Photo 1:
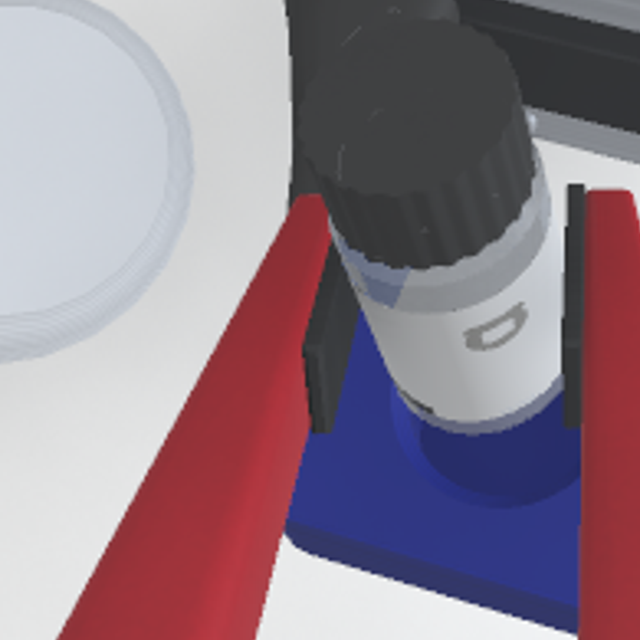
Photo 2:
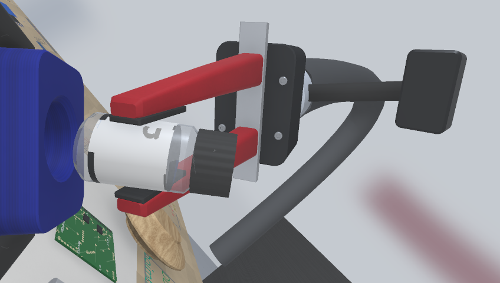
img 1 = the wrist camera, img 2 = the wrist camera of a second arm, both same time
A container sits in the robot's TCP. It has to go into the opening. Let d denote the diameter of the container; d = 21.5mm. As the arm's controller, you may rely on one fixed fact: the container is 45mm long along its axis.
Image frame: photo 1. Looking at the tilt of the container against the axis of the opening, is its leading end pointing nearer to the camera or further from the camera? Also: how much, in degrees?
11° nearer
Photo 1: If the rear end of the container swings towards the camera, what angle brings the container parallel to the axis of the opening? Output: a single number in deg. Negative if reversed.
11
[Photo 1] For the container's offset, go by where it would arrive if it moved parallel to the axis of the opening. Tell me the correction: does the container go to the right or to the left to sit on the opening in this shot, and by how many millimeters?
To the right, 1 millimeter
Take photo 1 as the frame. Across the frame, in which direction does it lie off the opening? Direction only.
left
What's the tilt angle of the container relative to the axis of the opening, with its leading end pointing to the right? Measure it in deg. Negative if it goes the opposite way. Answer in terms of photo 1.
3
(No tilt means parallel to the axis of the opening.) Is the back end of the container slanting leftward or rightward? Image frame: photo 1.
It slants leftward.
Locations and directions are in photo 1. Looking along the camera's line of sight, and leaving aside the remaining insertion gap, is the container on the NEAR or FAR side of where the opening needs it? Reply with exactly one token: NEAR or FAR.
FAR
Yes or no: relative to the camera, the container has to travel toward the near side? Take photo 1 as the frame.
Yes
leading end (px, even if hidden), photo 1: [488, 350]
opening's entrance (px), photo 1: [506, 386]
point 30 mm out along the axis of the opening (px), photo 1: [487, 288]
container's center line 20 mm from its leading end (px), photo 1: [456, 253]
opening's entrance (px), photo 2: [63, 138]
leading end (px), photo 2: [87, 145]
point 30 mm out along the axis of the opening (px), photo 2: [164, 139]
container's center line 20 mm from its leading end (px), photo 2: [152, 154]
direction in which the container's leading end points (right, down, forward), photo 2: [-0.99, -0.14, -0.07]
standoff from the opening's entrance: 7 mm
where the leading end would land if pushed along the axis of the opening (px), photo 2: [62, 145]
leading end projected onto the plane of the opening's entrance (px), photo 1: [492, 371]
